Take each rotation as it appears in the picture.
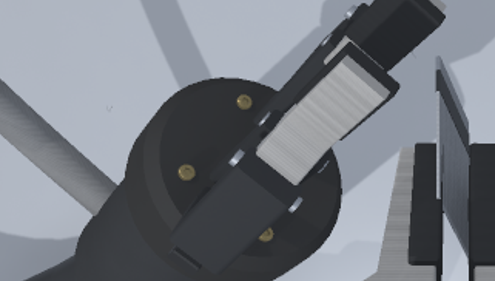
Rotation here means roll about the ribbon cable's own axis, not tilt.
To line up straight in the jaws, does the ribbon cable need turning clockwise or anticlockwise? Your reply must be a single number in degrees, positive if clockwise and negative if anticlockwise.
19

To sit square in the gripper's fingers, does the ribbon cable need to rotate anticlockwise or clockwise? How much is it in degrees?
19 degrees clockwise
